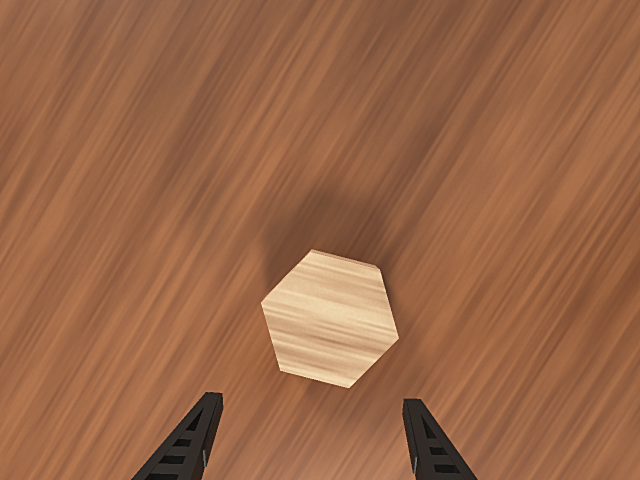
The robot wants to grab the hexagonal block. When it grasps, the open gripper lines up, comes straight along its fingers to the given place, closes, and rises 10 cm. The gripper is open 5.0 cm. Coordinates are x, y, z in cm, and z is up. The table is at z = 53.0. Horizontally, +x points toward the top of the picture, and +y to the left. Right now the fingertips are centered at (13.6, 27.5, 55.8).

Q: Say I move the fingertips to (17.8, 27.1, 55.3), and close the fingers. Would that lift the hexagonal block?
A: No

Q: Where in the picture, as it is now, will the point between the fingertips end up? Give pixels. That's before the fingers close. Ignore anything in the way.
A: (328, 250)

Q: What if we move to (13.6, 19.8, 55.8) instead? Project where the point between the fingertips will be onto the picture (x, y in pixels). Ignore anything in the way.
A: (590, 404)

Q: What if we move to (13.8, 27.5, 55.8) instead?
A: (312, 392)
